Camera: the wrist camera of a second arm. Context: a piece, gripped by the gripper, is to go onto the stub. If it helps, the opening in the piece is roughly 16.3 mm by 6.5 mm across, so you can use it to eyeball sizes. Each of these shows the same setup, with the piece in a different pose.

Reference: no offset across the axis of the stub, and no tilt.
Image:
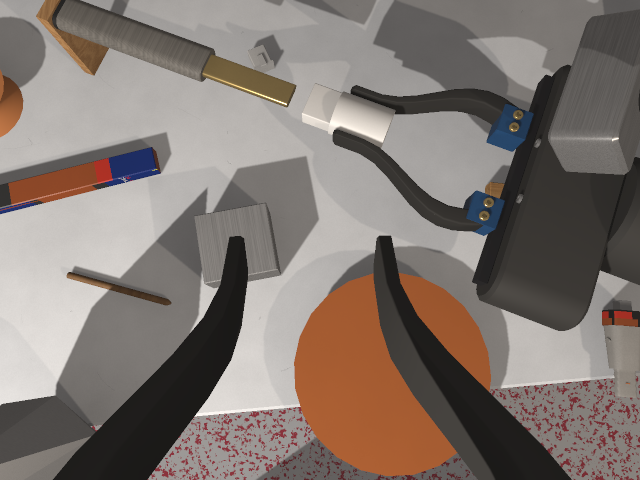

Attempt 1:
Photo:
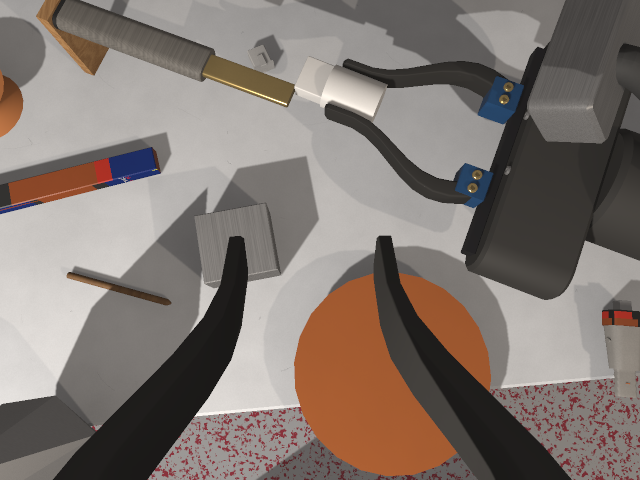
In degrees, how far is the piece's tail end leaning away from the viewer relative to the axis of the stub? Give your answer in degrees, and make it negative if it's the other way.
-1
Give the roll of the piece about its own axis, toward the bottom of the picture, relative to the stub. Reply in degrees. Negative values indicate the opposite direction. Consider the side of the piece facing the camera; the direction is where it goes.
+5
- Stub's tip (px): [291, 96]
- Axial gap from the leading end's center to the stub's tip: 1 mm

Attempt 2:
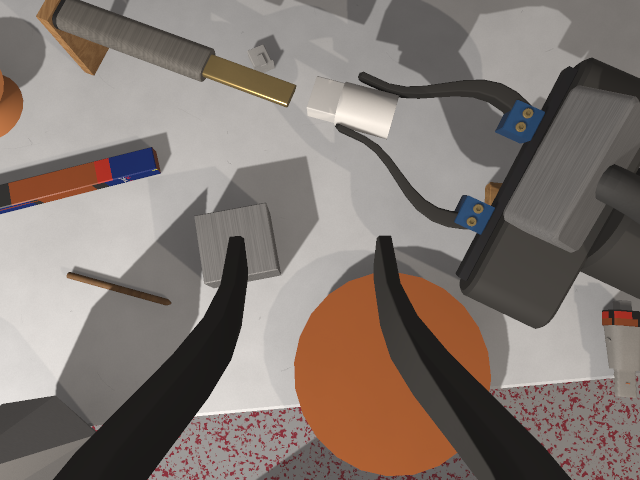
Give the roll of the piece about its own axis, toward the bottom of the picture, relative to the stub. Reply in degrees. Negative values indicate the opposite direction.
+2
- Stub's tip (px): [291, 96]
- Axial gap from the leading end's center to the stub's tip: 11 mm

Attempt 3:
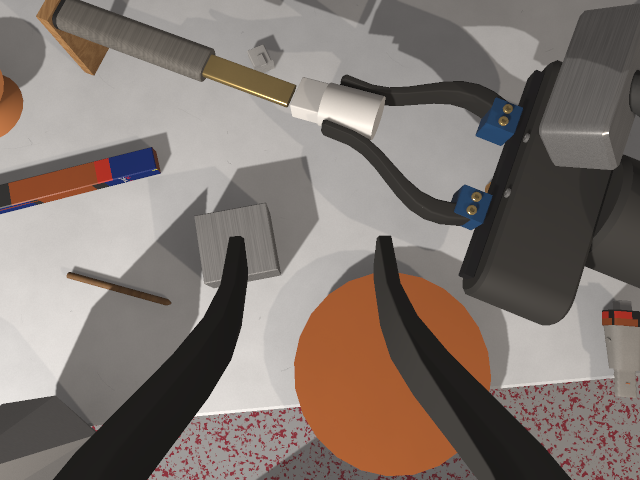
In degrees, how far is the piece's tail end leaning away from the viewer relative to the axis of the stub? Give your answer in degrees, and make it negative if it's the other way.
-5
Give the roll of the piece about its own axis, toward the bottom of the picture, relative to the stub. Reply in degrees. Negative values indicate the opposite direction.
-7
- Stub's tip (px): [291, 96]
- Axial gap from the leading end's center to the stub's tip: 4 mm

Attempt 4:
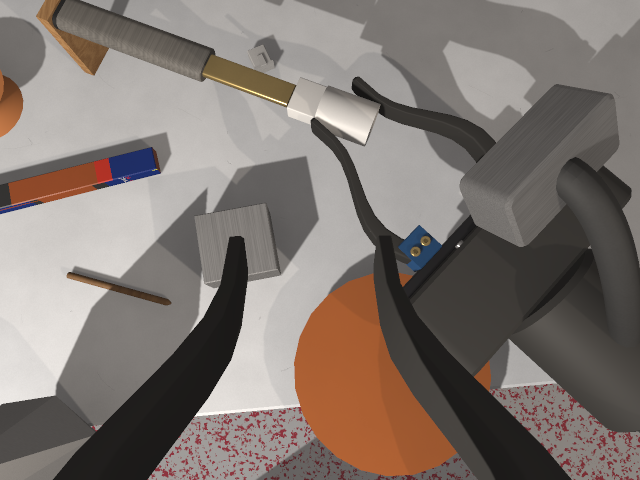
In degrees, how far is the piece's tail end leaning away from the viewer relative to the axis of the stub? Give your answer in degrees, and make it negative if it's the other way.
0
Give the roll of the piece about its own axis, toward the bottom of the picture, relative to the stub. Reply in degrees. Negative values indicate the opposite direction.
0
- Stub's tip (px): [291, 96]
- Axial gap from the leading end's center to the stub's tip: 2 mm

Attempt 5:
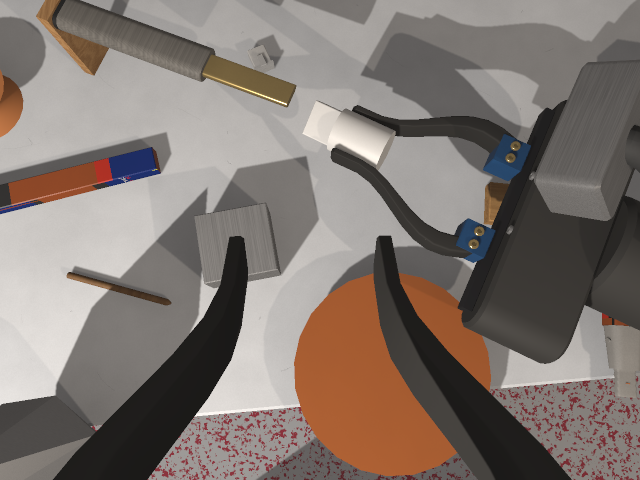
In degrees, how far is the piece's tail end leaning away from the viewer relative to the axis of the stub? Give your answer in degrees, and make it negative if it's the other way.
-8
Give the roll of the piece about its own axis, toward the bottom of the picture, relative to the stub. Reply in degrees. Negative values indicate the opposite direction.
+26
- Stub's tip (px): [291, 96]
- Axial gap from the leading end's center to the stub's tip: 15 mm

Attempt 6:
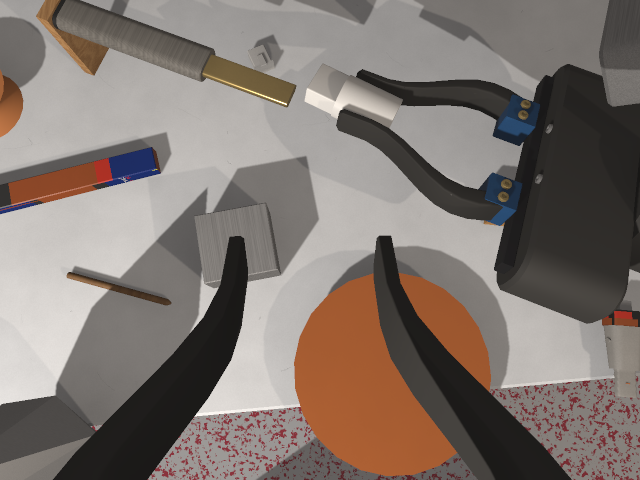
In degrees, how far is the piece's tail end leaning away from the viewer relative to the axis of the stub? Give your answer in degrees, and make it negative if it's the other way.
0
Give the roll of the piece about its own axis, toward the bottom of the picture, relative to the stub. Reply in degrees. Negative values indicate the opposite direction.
-14
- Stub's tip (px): [291, 96]
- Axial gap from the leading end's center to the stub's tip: 12 mm

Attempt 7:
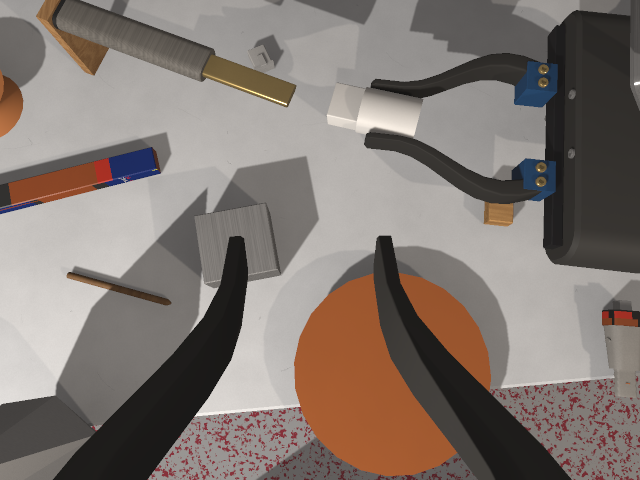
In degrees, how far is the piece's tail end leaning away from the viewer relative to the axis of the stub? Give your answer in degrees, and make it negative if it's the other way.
-1
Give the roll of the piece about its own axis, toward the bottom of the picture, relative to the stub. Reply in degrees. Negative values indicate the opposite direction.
0
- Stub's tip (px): [291, 96]
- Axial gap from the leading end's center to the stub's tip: 25 mm
